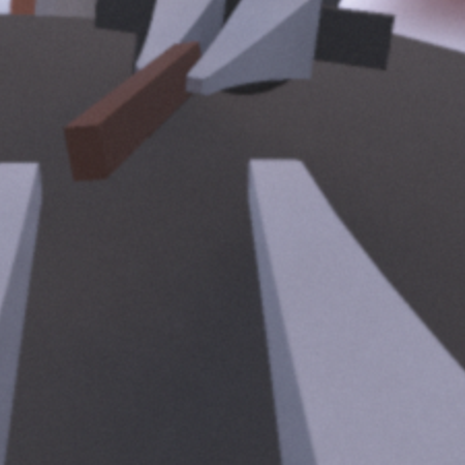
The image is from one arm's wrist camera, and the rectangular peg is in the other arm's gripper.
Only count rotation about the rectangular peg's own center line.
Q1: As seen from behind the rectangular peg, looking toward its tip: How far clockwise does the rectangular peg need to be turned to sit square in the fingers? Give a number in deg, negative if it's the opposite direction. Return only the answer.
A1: -14.8

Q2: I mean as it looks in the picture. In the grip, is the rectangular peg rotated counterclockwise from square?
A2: Yes

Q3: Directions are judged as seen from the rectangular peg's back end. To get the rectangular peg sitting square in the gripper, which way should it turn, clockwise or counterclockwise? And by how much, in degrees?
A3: 14.8° counterclockwise

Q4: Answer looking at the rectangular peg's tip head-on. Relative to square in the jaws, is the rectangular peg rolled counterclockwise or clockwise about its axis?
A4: Counterclockwise
